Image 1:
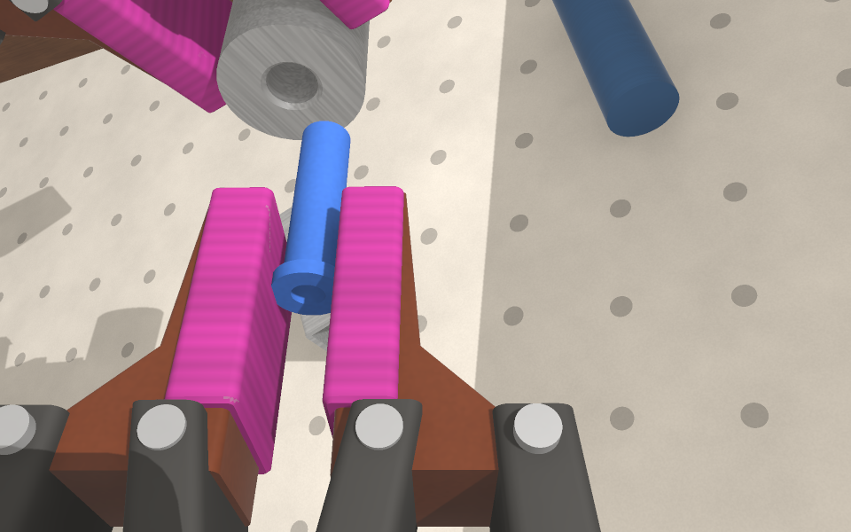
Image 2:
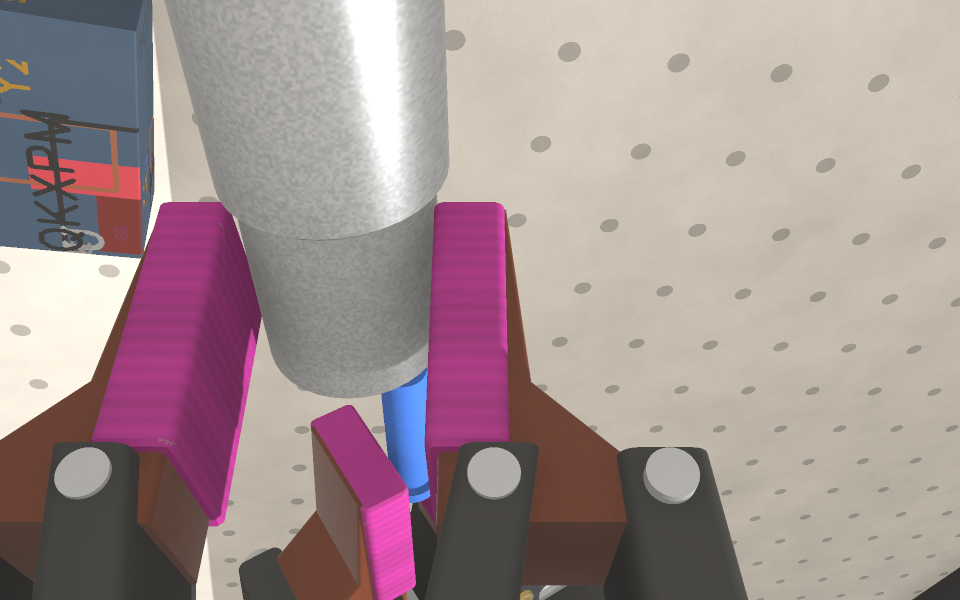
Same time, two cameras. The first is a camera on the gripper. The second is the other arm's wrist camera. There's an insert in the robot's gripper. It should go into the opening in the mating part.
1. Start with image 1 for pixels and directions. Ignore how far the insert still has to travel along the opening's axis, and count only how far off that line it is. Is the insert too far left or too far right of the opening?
right
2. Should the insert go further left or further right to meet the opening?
left
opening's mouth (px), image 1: (291,86)
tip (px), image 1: (326,138)
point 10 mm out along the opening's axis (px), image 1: (285,132)
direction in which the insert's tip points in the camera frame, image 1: [0.01, -0.80, 0.59]
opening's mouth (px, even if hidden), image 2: (357,331)
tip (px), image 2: (402,368)
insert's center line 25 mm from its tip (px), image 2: (410,470)
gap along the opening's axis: 11 mm
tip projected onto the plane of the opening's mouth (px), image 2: (397,313)
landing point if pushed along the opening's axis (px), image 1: (331,86)
